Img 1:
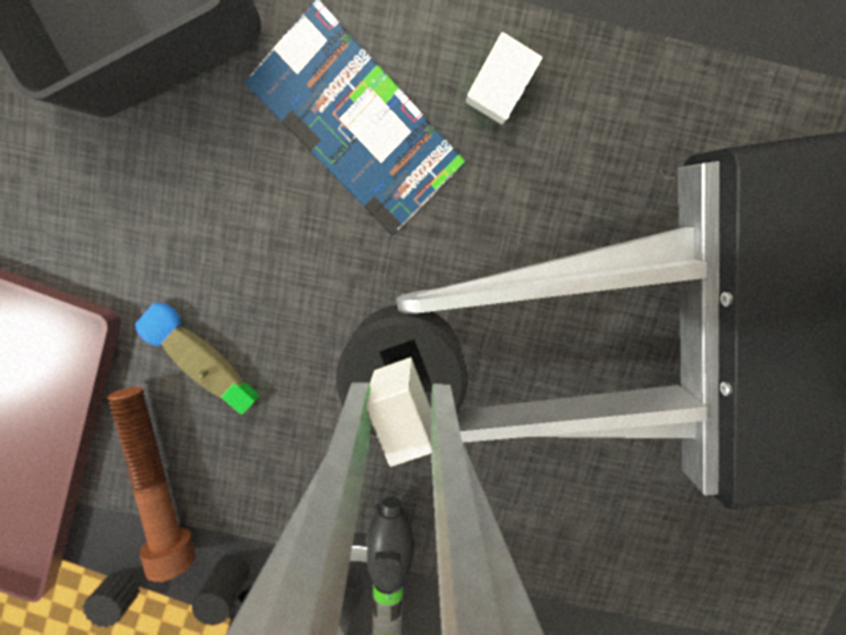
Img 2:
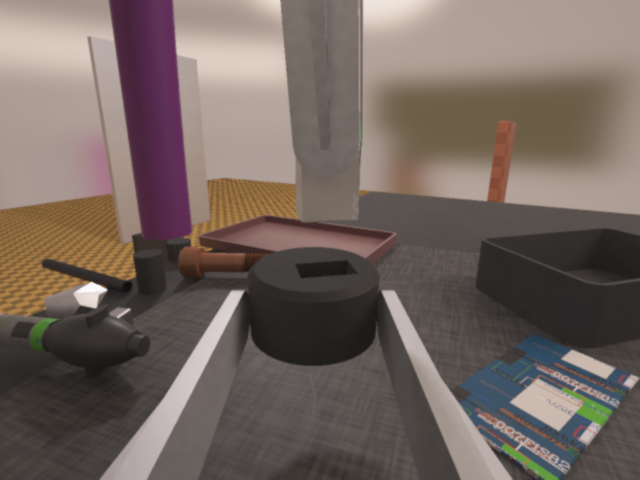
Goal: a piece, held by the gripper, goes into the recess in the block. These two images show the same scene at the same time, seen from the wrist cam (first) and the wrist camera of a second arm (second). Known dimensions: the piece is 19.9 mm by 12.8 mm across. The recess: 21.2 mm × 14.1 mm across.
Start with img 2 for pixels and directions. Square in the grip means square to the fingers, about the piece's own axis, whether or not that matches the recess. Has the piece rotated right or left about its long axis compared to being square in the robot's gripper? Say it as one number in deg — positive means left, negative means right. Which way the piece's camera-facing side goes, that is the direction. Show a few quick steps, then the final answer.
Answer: Across its leading end, its midline runs from [298, 218] to [352, 215]
Square in the fingers, that would run from [299, 215] to [353, 218]
So it's rolled about 22° right
Answer: -22

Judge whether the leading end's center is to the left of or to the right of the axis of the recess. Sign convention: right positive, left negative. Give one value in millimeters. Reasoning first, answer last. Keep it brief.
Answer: Leading end at [326, 217], recess at [325, 268]
Gap along the axis ≈ 19.8 mm
Pushed straight in, it lands at [325, 268]
Its miss has a component of 0.2 px left
Scale that way ≈ 2.65 px/mm
Offset = 0.2 / 2.65 = 0.1 mm
Answer: -0.1

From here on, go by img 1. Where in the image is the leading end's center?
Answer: [403, 390]

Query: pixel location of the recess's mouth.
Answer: [406, 371]

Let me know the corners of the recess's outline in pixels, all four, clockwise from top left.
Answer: [378, 351], [414, 338], [434, 390], [399, 402]

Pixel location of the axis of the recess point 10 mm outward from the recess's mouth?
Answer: [405, 380]

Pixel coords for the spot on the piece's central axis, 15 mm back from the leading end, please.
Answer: [401, 408]

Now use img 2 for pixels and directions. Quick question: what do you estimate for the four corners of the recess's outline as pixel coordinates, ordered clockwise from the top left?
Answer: [294, 263], [347, 260], [358, 273], [300, 278]

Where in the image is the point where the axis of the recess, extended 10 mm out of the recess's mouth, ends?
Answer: [325, 243]

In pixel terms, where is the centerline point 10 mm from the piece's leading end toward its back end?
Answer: [326, 189]

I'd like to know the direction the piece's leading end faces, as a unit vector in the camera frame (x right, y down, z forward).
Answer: [-0.01, 0.95, 0.31]

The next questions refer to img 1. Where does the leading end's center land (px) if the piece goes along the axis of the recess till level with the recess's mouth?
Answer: [405, 371]
